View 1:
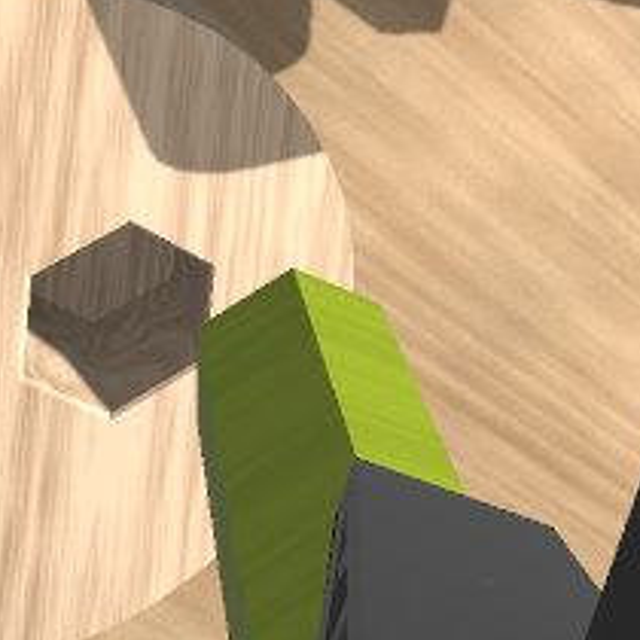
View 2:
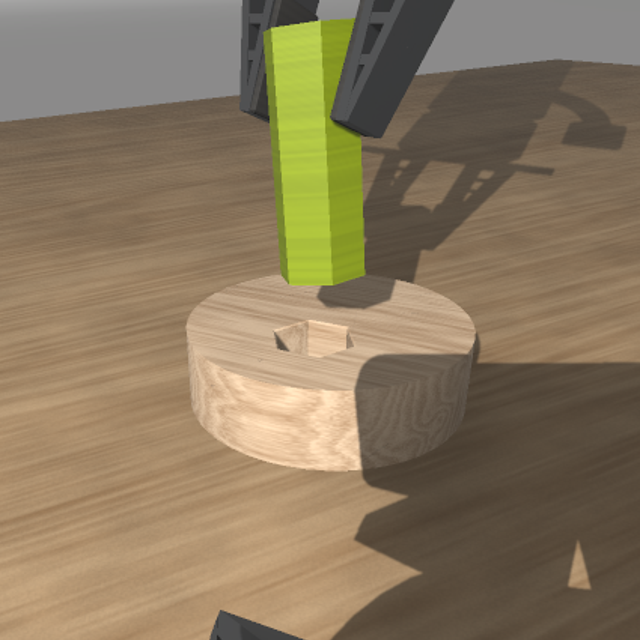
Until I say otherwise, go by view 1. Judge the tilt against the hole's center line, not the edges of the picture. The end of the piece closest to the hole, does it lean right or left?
It leans right.
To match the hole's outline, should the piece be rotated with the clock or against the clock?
with
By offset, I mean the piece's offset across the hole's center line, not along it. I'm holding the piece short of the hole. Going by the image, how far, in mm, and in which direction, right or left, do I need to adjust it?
17 mm, left
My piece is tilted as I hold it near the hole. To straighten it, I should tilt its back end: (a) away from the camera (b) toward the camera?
b
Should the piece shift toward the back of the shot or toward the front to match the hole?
Toward the back
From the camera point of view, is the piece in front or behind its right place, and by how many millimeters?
In front, 1 mm
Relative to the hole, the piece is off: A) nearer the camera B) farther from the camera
A
